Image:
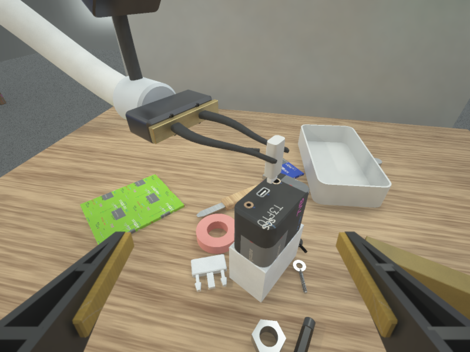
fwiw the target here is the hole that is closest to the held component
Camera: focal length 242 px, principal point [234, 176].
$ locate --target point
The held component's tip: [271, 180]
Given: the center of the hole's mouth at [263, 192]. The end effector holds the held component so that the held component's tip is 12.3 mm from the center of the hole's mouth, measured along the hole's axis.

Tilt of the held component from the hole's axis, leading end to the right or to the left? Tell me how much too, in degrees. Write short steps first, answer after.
Leading end at [271, 180]
30 mm back along its center line: [275, 150]
If it were straight, that would be at [275, 150]
The difference has a component of 0.6 px to the left
At about 1.27 px/mm, that's 0.6 / 1.27 = 0.5 mm
Its upper end leans asin(0.5 / 30) = 1° that way, so its leading end points to the right
Answer: 1° right

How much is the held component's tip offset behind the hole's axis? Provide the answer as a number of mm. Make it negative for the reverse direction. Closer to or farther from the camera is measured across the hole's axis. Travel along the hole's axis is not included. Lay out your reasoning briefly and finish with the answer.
Leading end at [271, 180], hole at [263, 192]
Gap along the axis ≈ 12.3 mm
Pushed straight in, it lands at [270, 190]
Its miss has a component of 2.2 px away from the viewer
Scale that way ≈ 0.72 px/mm
Offset = 2.2 / 0.72 = 3.1 mm
Answer: 3.1

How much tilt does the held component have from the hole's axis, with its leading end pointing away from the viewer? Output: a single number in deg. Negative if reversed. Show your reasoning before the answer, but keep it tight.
If it were straight, the held component would be seen about 52° from end-on
It's seen about 51° from end-on
Its upper end leans 52 - 51 = 1° toward the viewer, so its leading end points away from the viewer
Answer: 1
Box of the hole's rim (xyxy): [257, 188, 268, 196]
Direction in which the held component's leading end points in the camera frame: [0.01, 0.79, 0.61]
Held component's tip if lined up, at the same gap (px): [264, 181]
